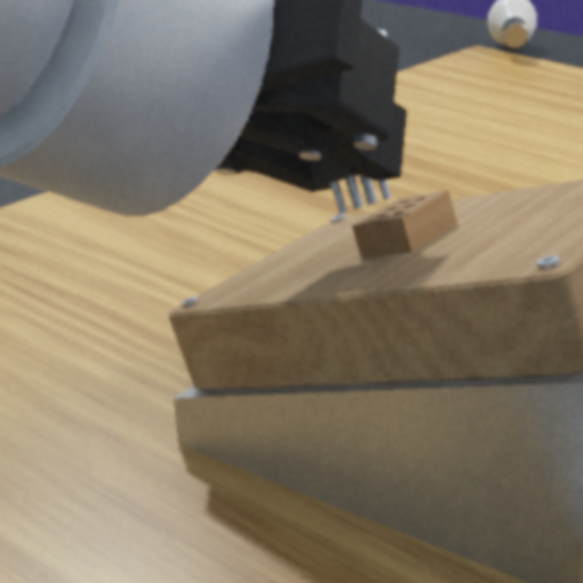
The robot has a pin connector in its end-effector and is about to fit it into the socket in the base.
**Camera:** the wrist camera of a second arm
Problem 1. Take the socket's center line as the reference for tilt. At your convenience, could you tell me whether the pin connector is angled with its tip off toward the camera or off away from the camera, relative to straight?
Toward

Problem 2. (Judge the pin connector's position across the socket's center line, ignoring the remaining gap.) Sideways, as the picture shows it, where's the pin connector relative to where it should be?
Too far left

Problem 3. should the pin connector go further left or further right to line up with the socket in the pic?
further right

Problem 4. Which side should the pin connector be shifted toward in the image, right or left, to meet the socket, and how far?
Right, 7.6 mm
